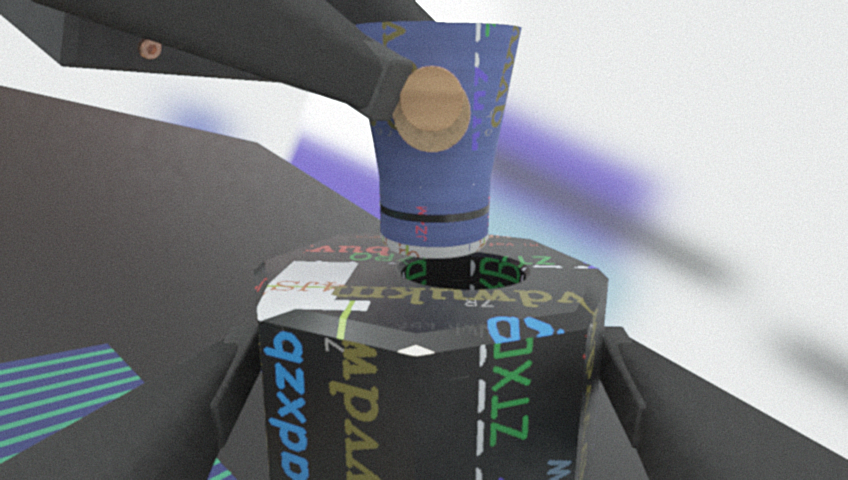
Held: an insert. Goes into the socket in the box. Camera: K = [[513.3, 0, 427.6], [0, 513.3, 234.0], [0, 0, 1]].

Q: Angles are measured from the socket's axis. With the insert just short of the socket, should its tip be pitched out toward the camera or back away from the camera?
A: Out toward the camera
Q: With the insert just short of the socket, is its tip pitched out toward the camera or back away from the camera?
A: Back away from the camera
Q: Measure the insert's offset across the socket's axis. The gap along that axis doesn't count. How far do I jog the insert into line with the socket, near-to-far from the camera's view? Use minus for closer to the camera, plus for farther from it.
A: -3.2 mm
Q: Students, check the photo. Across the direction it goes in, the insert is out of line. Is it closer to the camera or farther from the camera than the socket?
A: Farther
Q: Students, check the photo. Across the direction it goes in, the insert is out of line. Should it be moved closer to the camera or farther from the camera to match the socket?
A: Closer
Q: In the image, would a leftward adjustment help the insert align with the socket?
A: No
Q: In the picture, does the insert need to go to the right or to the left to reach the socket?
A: It needs to go to the right.
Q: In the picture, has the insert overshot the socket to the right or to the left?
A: It has overshot to the left.
